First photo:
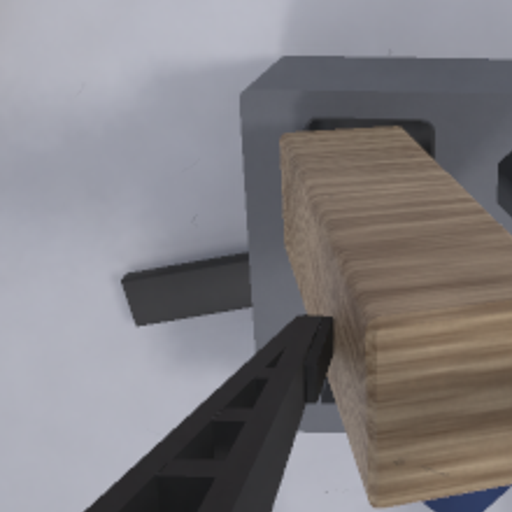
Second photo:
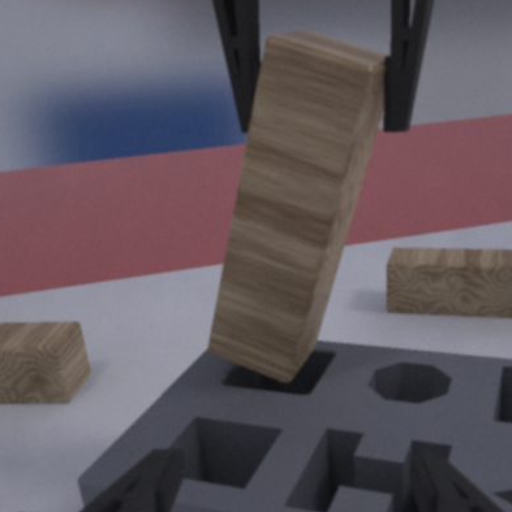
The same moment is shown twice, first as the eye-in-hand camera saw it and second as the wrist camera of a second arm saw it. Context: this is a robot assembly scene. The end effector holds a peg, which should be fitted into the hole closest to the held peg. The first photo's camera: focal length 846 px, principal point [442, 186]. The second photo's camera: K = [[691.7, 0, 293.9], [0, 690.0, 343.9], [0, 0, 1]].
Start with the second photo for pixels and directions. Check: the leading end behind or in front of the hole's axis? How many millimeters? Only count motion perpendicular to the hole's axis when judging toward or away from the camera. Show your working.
The second photo: leading end at [262, 349], hole at [280, 367]
The first photo: leading end at [343, 187], hole at [370, 180]
Let g be the gap along the axis, d the offset away from the second photo's camera, and s the offset to the right in the second photo
s ≈ -5.6 mm
In the second photo it looks 6.7 mm out along the axis: 0.88 g + 0.47 d + 0.01 s = 6.7
In the first photo it looks 3.5 mm out along the axis: 0.32 g - 0.73 d - 0.61 s = 3.5
Solving: g = 6.3 mm, d = 2.6 mm
=> 2.6 mm behind
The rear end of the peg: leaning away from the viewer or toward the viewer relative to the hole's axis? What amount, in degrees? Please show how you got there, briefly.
If it were straight, the peg would be seen about 64° from end-on
It's seen about 58° from end-on
Its rear end leans 64 - 58 = 6° toward the viewer, so its leading end points away from the viewer
=> 6 deg toward
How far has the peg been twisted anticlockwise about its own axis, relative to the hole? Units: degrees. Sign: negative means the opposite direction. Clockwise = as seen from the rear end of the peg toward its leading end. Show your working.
Across its leading end, its midline runs from [226, 335] to [299, 364]
Matched to the hole, that would run from [226, 335] to [299, 364]
So it's rolled about 0°
=> 0
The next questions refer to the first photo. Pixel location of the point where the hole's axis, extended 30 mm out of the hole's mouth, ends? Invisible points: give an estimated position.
[357, 222]
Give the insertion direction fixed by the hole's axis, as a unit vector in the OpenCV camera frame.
[0.01, -0.32, 0.95]
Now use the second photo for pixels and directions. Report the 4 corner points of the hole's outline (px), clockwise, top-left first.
[256, 343], [335, 351], [308, 394], [220, 383]
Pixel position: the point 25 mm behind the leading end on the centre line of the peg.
[277, 288]
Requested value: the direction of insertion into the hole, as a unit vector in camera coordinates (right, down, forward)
[0.06, 0.89, 0.44]
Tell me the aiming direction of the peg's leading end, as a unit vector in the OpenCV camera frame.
[-0.22, 0.83, 0.52]
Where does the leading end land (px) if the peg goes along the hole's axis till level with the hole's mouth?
[264, 365]
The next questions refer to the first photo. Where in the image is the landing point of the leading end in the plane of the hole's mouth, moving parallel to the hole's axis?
[346, 179]
